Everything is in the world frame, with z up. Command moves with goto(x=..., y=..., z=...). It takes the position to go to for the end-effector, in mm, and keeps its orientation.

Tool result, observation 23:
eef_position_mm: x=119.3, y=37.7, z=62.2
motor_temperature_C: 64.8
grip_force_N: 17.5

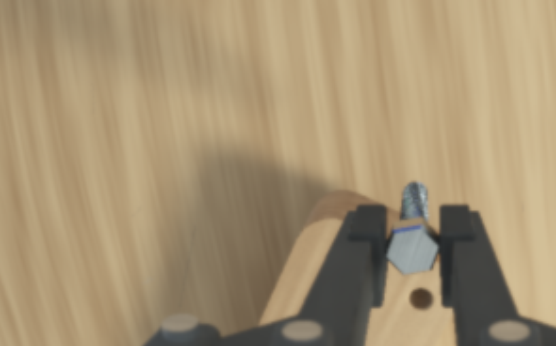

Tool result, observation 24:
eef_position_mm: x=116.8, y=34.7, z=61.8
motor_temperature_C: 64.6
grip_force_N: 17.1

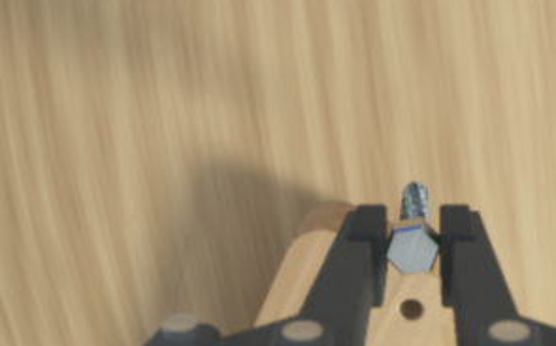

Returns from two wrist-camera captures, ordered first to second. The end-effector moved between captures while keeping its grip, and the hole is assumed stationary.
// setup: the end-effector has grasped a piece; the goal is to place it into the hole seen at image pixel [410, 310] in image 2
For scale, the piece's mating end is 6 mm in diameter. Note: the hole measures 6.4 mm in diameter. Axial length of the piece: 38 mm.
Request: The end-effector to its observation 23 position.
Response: goto(x=119.3, y=37.7, z=62.2)
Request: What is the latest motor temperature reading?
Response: 64.6 C
